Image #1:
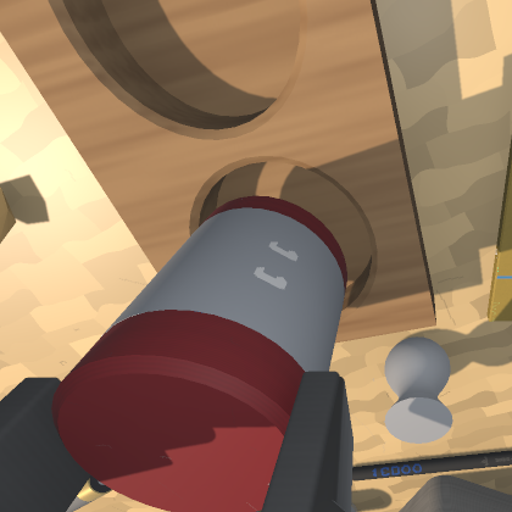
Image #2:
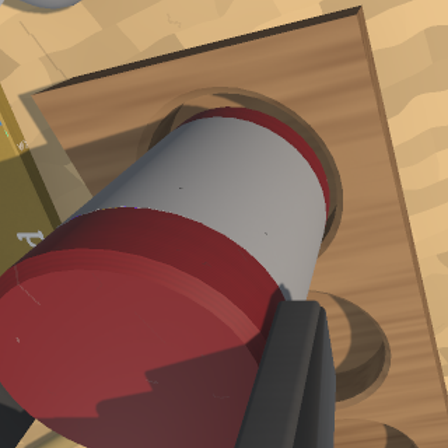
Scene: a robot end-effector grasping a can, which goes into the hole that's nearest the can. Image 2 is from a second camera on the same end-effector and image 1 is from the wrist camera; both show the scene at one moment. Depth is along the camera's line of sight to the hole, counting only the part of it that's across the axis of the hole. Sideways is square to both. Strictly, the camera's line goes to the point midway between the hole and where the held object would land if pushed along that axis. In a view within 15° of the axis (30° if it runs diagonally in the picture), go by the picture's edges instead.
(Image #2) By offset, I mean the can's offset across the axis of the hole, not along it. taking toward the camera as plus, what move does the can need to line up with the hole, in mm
-3.9 mm
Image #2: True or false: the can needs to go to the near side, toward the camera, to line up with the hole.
False
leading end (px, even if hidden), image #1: [275, 267]
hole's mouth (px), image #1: [285, 255]
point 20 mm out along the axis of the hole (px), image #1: [270, 288]
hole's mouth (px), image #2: [241, 194]
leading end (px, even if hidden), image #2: [248, 190]
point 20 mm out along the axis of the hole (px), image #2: [220, 228]
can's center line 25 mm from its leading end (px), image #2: [221, 234]
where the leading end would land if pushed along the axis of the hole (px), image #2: [250, 185]
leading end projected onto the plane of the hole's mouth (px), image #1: [277, 262]
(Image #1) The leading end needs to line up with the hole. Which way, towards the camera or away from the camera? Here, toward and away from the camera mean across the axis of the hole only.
towards
